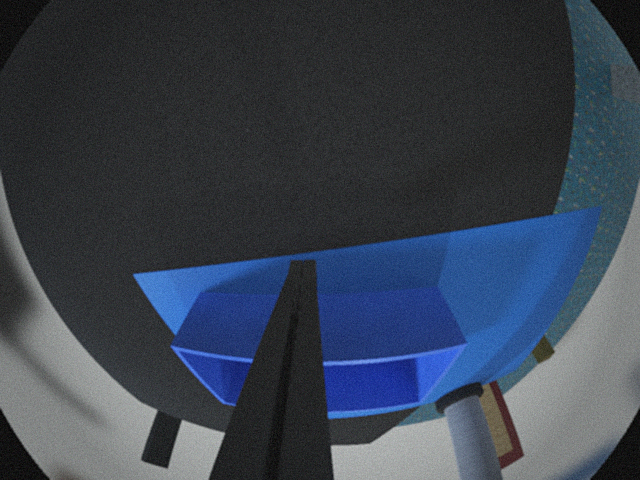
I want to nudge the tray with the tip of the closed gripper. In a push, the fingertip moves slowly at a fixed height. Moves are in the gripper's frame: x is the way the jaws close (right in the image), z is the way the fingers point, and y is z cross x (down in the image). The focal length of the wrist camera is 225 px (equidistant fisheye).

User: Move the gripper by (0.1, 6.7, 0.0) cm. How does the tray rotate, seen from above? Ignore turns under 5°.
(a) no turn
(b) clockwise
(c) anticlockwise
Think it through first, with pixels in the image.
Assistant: The push goes from (304, 273) to (314, 354).
In the image, it goes mostly down.
The center of mass is at (318, 355). Projected to the push's height, it's at (318, 370).
The push's line passes through the center of mass.
Pushing down, through the center of mass, slides it with almost no turn.
Answer: a
